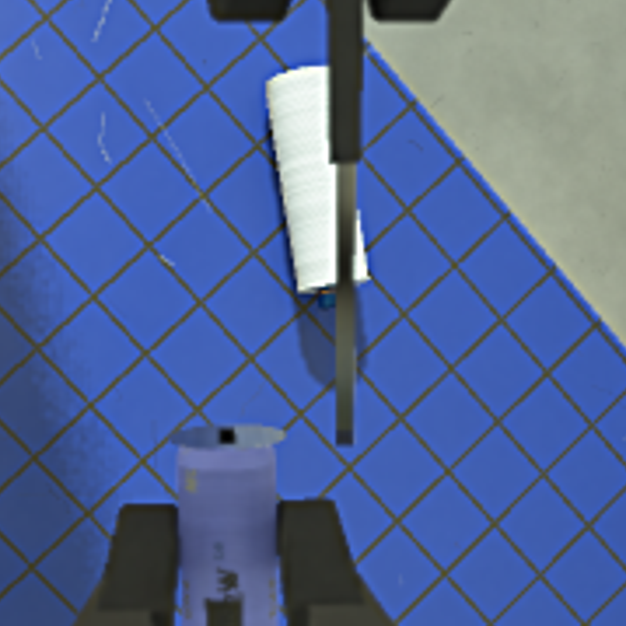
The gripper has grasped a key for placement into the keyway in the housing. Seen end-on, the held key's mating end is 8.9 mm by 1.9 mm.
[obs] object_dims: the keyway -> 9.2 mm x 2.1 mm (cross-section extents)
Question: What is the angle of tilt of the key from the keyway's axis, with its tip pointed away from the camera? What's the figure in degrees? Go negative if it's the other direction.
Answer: +8.0

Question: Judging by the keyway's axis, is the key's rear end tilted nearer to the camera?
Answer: yes

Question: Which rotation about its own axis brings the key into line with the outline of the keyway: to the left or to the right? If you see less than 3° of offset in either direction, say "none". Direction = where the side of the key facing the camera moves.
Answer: right

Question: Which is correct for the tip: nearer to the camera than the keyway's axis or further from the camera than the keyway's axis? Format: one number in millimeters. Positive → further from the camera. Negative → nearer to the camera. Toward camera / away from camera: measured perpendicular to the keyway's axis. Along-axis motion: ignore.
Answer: -16.3

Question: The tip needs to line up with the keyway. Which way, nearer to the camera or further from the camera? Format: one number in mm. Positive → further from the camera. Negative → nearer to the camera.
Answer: +16.3

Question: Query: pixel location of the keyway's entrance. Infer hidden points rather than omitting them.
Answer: (226, 436)

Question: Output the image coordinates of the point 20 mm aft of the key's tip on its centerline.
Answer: (346, 262)

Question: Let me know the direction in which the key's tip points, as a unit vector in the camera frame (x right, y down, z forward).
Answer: [0.05, 0.91, 0.40]

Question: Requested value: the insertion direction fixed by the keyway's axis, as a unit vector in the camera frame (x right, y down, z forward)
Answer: [0.03, 0.96, 0.27]

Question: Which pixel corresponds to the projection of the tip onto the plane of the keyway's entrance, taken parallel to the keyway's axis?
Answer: (345, 465)

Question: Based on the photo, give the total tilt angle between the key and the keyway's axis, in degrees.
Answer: 8.0
